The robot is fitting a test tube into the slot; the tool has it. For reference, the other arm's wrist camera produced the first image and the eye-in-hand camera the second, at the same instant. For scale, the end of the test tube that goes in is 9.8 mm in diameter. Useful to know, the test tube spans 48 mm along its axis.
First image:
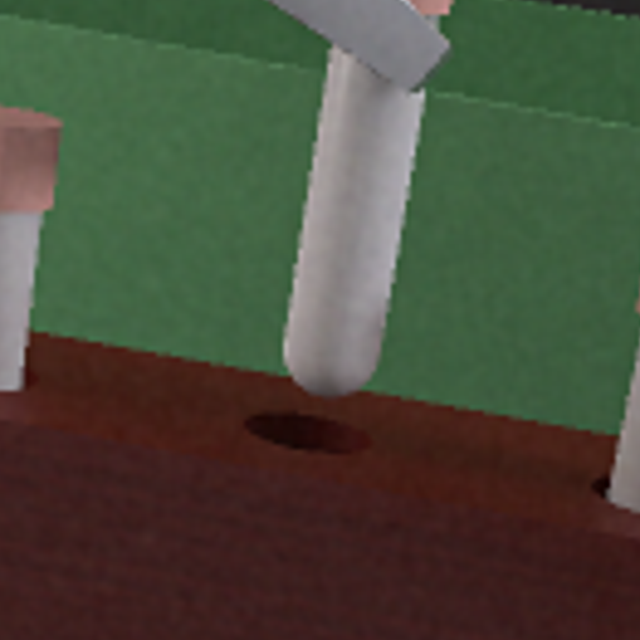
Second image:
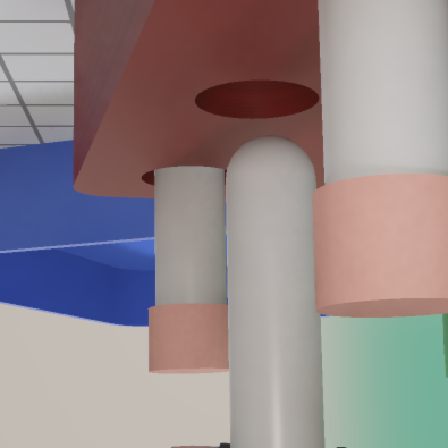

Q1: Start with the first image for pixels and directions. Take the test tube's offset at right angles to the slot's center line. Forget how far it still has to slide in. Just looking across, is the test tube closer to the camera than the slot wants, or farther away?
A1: farther away
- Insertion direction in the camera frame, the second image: [-0.03, -0.98, 0.17]
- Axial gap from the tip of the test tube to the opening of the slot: 3.9 mm
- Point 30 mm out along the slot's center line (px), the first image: (356, 142)
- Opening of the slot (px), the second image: (257, 100)
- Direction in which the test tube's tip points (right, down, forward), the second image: [-0.03, -0.98, 0.17]
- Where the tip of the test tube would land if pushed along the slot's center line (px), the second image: (268, 103)
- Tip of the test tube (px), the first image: (324, 394)
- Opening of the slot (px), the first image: (308, 432)
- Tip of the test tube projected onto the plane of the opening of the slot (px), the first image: (318, 430)
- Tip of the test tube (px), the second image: (269, 137)
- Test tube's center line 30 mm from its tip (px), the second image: (276, 416)
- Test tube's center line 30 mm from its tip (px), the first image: (372, 102)
